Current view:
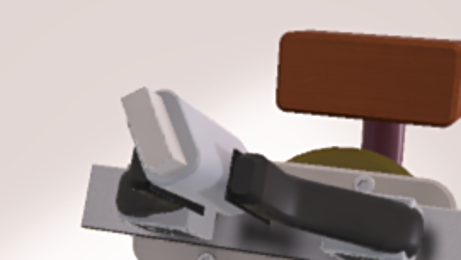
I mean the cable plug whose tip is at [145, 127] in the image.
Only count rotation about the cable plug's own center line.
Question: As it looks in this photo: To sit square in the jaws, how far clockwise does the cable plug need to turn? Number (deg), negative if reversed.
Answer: 31.6
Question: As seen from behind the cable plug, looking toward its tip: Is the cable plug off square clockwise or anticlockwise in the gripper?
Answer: Clockwise
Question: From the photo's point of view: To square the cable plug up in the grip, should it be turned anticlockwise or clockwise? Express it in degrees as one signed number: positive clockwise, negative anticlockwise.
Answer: 31.6
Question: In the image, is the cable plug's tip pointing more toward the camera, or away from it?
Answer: Toward
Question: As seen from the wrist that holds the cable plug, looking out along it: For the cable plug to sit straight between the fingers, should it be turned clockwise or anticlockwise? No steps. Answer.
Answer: Anticlockwise
